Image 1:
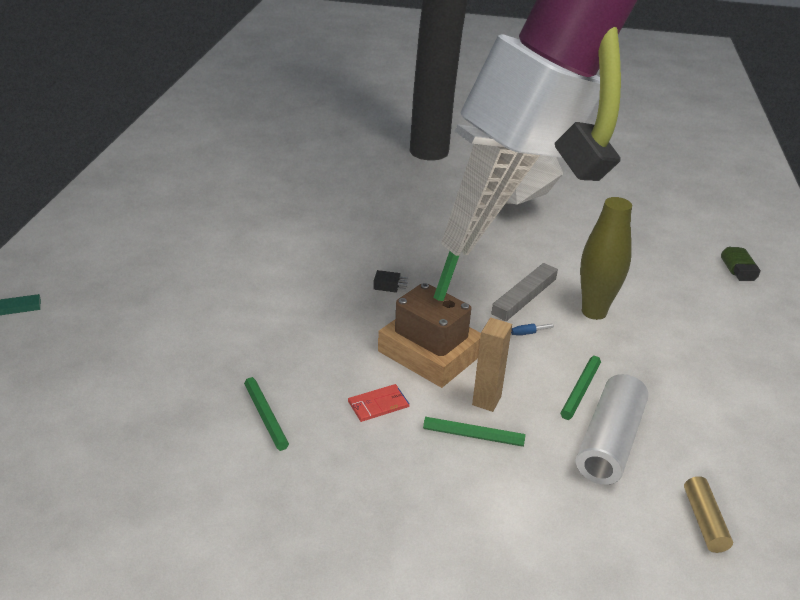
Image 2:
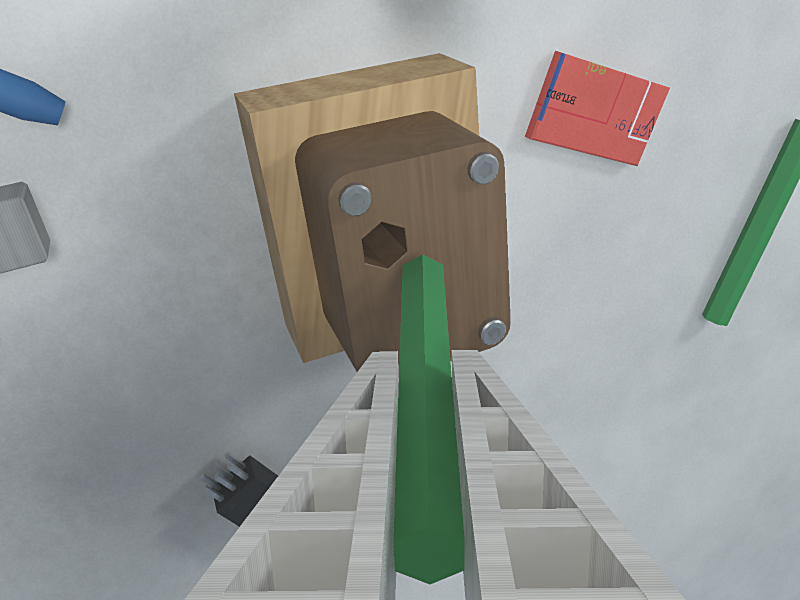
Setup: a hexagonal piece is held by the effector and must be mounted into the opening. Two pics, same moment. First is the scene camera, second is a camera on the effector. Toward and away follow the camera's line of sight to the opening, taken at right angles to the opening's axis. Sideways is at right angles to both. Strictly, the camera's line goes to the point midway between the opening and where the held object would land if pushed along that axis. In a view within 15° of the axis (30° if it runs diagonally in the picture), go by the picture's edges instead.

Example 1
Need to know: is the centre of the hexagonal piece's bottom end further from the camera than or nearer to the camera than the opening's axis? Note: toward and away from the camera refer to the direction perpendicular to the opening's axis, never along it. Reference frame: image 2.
Further

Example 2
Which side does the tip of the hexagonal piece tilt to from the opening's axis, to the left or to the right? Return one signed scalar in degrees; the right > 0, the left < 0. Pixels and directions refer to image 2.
17

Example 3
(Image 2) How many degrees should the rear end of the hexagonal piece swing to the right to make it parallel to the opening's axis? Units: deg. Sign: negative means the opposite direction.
17

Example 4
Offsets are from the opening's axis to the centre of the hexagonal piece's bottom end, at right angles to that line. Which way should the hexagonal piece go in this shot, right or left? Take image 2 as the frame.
It should go left.

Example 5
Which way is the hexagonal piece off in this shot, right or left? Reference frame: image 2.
It's off to the right.

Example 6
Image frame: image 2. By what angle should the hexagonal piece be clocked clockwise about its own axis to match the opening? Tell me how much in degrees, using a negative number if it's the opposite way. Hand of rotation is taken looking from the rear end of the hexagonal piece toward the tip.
-5
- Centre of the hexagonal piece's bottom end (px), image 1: (438, 298)
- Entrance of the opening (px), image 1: (448, 303)
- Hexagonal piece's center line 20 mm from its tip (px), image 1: (446, 276)
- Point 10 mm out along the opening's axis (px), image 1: (449, 293)
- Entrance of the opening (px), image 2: (385, 246)
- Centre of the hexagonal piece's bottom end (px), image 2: (422, 275)
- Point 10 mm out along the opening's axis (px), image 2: (401, 265)
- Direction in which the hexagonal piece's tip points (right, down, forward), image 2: [0.02, -0.47, 0.88]
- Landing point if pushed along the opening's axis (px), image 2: (413, 264)
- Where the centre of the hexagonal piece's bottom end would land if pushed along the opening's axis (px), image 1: (438, 304)

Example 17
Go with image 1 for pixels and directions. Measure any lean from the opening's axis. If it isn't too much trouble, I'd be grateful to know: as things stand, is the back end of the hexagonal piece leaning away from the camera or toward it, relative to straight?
Away

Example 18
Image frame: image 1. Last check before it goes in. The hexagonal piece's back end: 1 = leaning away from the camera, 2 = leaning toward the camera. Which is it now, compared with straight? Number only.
1
